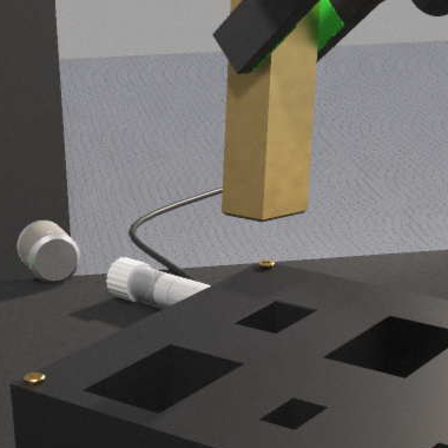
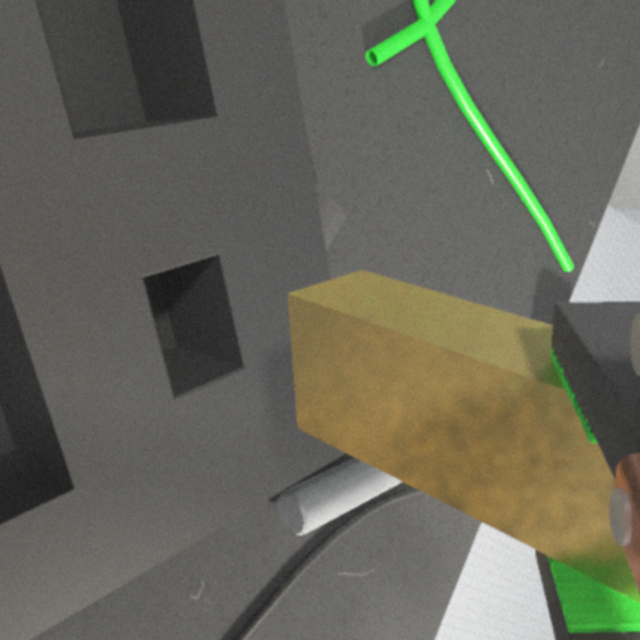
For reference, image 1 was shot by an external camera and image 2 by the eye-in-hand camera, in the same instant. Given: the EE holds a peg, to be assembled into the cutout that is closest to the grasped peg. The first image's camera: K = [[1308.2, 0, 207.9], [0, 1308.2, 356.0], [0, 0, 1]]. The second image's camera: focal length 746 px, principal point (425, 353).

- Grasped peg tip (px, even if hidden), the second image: (325, 346)
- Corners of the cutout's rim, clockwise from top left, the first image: (232, 322), (274, 300), (316, 309), (275, 333)
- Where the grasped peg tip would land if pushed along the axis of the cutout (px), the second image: (214, 319)
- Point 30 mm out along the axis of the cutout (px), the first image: (274, 235)
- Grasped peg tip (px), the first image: (264, 214)
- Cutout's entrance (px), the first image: (275, 316)
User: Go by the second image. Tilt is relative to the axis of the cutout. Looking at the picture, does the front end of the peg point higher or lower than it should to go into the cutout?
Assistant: higher
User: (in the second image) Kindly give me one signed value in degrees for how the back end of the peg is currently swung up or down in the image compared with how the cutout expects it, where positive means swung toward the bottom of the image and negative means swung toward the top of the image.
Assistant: +5°
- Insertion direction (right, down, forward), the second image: [-0.74, -0.17, 0.65]
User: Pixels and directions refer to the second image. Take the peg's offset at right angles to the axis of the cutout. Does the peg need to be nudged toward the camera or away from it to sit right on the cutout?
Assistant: Toward it
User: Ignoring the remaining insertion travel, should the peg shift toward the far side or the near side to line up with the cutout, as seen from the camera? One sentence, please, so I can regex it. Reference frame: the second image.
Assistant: It should shift toward the near side.
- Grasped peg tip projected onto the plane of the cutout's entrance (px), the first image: (265, 313)
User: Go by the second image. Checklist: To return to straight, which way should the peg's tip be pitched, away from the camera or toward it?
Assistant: The tip should be pitched 4° away from the camera.
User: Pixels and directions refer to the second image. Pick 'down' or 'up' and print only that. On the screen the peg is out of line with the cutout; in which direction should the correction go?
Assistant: down
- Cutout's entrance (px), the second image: (198, 325)
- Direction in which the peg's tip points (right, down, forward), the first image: [-0.04, 0.95, 0.30]
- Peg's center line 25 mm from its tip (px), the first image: (268, 142)
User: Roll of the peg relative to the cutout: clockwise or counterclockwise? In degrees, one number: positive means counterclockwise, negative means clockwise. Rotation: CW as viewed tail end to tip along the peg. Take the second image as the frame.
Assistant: -3
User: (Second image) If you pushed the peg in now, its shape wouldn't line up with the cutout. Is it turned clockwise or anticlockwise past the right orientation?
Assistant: It's turned clockwise past it.
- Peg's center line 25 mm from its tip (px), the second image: (426, 386)
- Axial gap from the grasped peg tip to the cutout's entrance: 37.1 mm
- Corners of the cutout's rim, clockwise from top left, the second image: (144, 277), (220, 254), (245, 367), (175, 397)
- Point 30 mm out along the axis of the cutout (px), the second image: (284, 348)
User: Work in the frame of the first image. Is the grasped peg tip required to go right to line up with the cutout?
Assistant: Yes
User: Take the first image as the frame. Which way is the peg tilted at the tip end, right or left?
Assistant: Left
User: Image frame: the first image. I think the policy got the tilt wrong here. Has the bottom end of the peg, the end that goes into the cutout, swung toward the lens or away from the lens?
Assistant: toward
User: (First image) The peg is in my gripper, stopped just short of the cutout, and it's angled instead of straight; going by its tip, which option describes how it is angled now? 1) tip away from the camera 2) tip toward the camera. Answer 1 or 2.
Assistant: 2
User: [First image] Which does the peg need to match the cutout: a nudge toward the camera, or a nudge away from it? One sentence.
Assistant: It needs a nudge toward the camera.
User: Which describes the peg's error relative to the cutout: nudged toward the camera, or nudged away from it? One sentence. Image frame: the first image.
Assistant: It's nudged away from the camera.
